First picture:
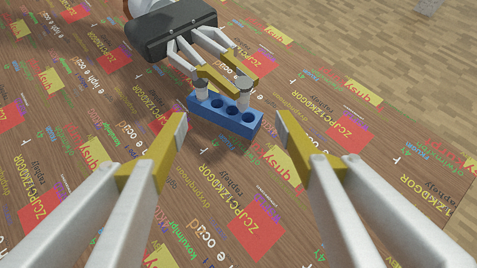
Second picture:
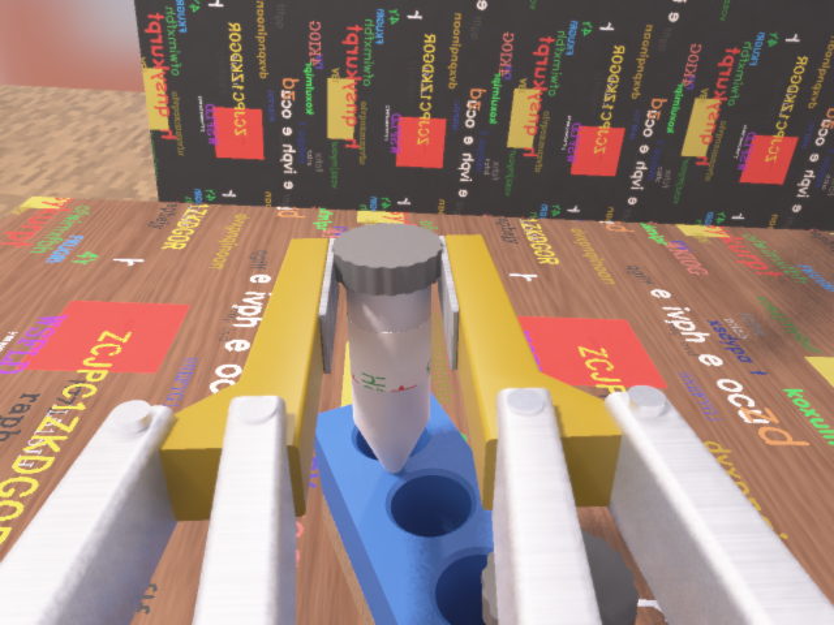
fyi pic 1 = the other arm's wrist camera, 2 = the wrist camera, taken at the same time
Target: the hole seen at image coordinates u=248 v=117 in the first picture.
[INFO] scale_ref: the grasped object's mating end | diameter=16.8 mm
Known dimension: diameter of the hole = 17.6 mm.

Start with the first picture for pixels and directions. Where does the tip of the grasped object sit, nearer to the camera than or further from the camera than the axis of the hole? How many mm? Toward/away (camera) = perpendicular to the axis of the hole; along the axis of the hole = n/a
further, 7.8 mm
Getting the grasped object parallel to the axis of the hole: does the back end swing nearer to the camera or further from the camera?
further
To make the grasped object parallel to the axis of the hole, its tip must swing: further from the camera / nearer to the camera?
nearer
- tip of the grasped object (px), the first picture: (242, 111)
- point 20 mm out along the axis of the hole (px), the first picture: (249, 107)
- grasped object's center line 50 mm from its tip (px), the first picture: (243, 85)
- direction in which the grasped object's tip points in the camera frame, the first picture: [-0.02, 0.50, 0.87]
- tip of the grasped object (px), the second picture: (393, 466)
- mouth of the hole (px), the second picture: (391, 432)
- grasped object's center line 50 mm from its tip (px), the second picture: (388, 270)
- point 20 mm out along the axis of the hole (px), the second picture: (384, 366)
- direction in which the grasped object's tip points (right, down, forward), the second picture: [0.01, 0.87, 0.50]
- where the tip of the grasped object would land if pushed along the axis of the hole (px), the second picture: (393, 467)
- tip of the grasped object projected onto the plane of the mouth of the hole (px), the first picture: (241, 111)
